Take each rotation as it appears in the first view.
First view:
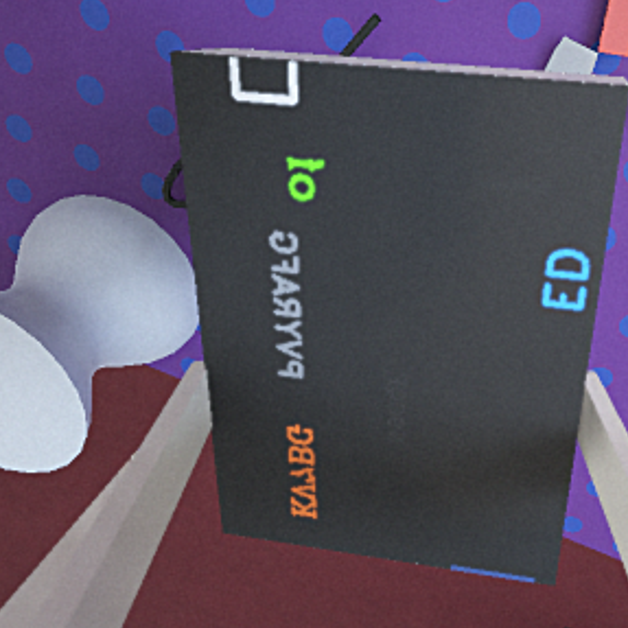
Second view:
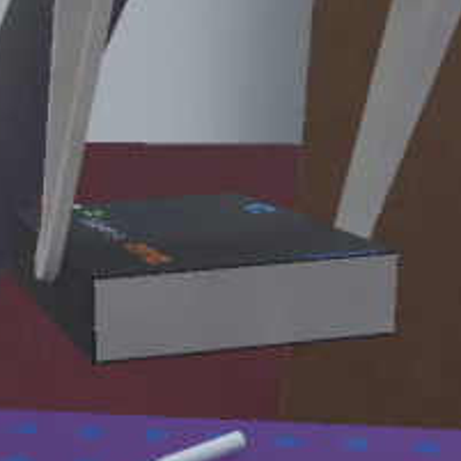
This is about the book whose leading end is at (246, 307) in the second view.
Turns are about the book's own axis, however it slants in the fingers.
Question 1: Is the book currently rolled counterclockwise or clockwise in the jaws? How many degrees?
clockwise, 13°
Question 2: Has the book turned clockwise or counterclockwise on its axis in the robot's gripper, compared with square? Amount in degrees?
clockwise, 13°
